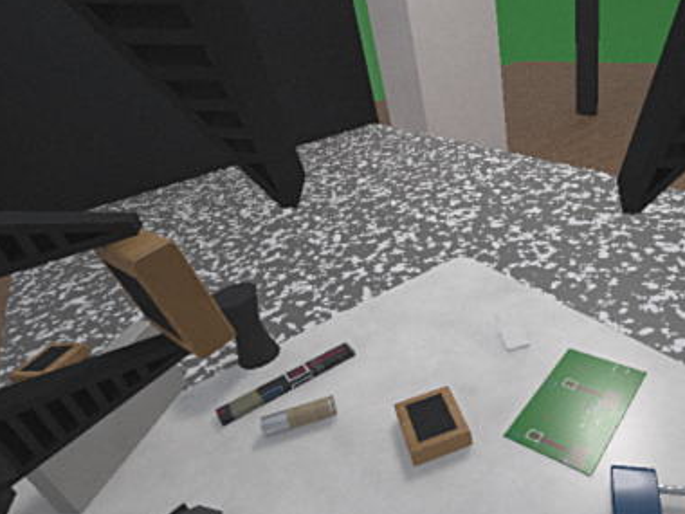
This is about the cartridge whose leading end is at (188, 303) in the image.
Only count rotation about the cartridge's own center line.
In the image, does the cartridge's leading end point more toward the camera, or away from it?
toward
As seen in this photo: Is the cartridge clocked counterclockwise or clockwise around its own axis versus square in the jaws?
counterclockwise
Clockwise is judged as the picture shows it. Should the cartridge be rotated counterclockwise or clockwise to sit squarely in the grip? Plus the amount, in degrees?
6 degrees clockwise
